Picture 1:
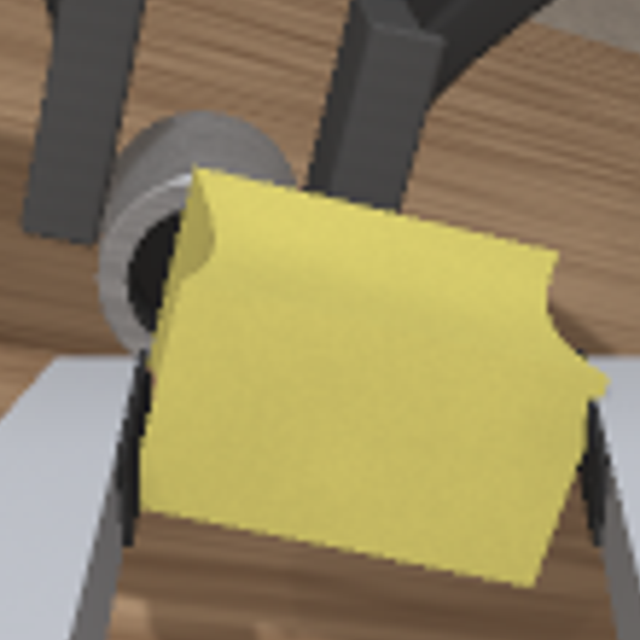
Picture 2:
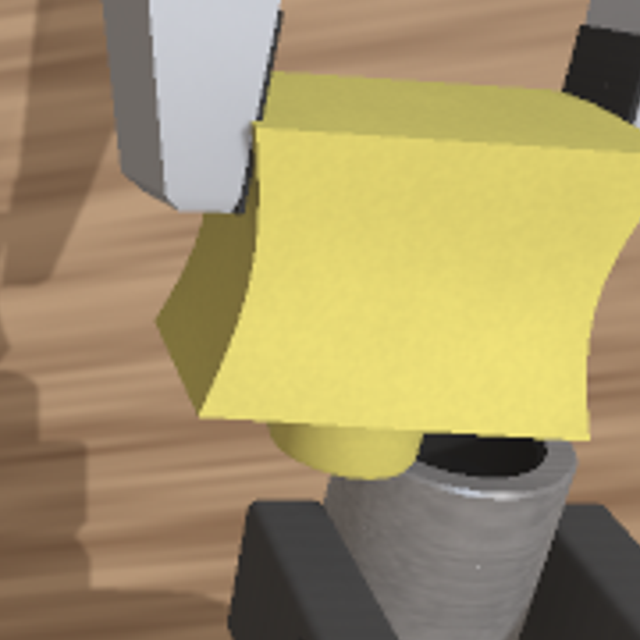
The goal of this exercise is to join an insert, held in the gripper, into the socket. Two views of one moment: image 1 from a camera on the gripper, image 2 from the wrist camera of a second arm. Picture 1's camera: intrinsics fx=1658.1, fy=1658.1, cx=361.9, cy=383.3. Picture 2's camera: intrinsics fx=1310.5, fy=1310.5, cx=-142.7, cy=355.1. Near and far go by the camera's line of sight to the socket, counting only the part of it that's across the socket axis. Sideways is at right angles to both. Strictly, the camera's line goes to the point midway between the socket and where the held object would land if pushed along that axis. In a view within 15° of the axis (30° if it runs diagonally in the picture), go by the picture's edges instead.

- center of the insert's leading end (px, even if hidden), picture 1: (348, 278)
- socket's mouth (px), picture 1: (209, 283)
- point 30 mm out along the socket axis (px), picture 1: (221, 413)
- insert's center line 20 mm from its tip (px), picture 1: (358, 370)
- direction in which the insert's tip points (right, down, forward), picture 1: [-0.05, -0.45, 0.89]
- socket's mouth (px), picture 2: (458, 431)
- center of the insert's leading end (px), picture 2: (339, 443)
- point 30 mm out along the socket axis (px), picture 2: (541, 141)
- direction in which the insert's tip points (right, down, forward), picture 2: [-0.06, 0.90, 0.44]
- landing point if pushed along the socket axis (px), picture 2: (337, 449)
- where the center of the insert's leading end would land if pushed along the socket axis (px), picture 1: (347, 276)

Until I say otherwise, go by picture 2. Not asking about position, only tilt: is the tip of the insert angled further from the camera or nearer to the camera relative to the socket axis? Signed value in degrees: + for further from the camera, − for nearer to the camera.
-5

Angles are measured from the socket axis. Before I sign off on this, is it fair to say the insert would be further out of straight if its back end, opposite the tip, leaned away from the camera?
Yes

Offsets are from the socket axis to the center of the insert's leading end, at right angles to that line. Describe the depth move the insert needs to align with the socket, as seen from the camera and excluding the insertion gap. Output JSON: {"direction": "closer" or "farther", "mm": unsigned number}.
{"direction": "farther", "mm": 8.8}

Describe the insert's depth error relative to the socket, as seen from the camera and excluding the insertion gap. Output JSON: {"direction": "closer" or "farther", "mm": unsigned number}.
{"direction": "closer", "mm": 8.8}

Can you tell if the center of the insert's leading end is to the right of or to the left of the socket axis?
left

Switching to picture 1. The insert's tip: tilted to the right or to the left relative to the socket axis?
right

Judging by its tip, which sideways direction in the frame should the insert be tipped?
Left
